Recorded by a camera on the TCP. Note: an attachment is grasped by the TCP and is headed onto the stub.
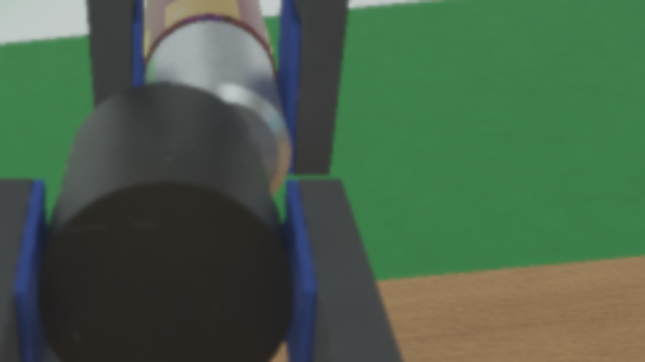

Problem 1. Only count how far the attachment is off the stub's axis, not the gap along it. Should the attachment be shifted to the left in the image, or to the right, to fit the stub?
It should be shifted to the right.

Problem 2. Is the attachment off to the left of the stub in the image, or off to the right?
It's off to the left.
